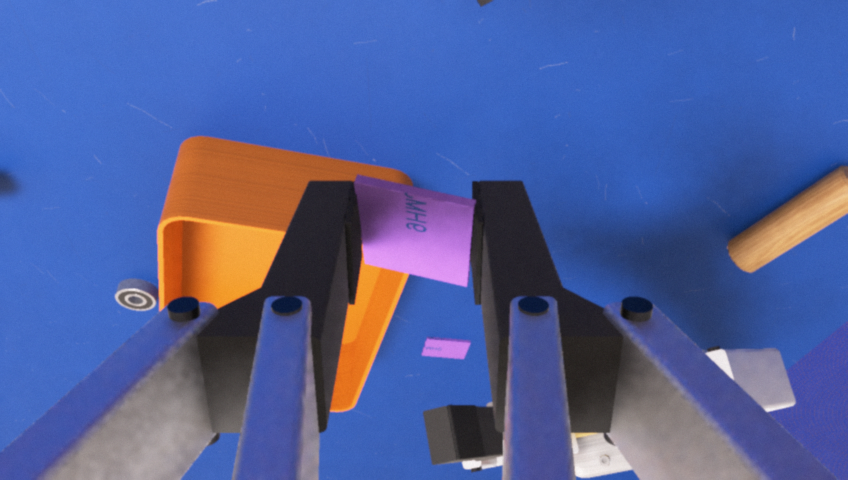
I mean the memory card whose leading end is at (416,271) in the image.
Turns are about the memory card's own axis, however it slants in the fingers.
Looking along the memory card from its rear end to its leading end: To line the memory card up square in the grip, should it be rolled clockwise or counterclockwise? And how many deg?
Counterclockwise, 15°
